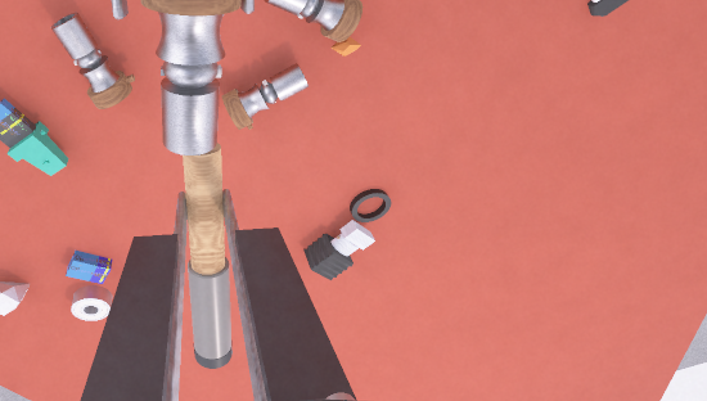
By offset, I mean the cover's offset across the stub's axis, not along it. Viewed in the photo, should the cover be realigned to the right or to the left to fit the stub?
Right

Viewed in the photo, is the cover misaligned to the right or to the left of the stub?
Left

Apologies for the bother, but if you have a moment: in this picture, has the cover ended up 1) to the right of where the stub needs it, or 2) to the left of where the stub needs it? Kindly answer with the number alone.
2

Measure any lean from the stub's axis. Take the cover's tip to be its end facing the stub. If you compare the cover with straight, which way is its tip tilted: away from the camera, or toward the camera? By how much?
Away from the camera, 11 degrees

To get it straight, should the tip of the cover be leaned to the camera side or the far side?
Lean it 11° to the camera side.

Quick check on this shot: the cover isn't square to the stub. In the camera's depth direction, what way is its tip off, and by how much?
Away from the camera, 11°

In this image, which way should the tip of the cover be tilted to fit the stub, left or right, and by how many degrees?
Right, 4 degrees

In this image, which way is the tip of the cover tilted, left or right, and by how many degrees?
Left, 4 degrees

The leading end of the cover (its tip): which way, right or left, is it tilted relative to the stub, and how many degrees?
Left, 4°
